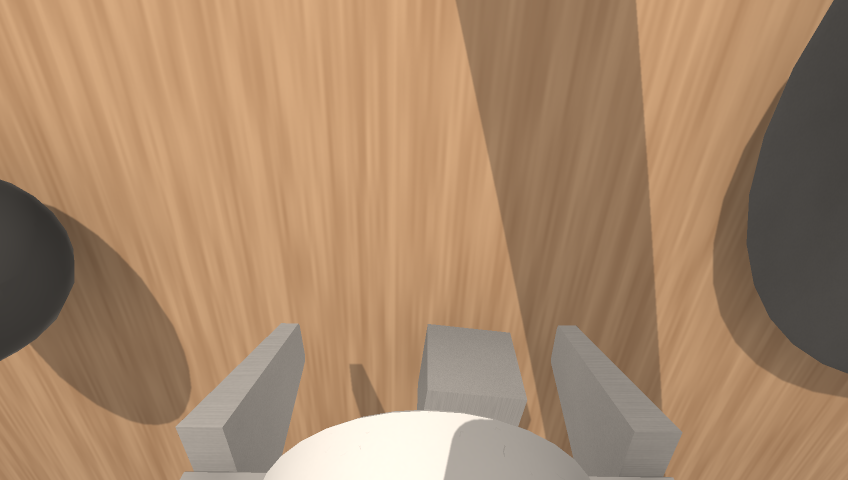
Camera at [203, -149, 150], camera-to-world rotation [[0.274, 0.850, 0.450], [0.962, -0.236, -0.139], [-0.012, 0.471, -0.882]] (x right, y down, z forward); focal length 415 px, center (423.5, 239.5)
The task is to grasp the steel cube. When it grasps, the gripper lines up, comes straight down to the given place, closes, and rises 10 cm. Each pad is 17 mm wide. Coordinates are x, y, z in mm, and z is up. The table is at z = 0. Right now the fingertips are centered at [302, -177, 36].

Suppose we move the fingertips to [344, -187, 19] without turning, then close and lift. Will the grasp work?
Yes.

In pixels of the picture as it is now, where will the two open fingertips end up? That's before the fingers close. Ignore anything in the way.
[331, 389] and [535, 391]

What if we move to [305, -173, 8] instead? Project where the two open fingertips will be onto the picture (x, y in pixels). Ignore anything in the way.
[332, 298] and [547, 300]

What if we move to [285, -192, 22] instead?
[258, 289] and [498, 291]

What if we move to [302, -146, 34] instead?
[384, 318] and [640, 320]

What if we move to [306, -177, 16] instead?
[320, 314] and [542, 316]
